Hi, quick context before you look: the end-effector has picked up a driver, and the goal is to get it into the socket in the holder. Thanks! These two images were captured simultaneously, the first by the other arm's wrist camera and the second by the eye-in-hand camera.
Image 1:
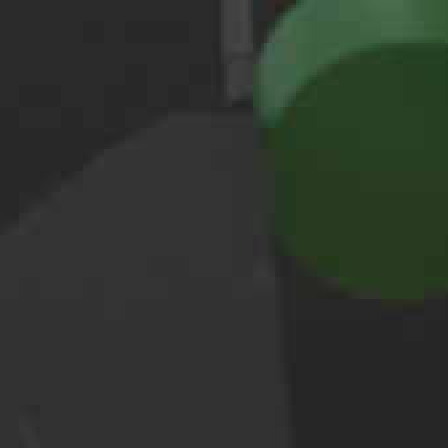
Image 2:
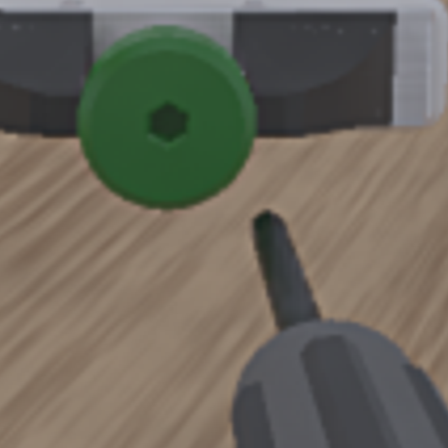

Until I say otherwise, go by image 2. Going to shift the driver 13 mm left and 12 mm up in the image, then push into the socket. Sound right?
Yes. It's already straight, so go ahead.
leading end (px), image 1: (244, 112)
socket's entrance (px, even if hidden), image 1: (376, 77)
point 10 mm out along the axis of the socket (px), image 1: (361, 33)
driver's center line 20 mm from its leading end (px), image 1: (241, 34)
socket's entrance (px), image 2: (167, 124)
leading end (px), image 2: (267, 226)
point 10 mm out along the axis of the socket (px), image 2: (168, 137)
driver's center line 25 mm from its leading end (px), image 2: (284, 278)
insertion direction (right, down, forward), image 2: [0.01, -0.22, 0.98]
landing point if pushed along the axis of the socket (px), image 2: (259, 204)
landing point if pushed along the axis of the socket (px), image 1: (247, 176)
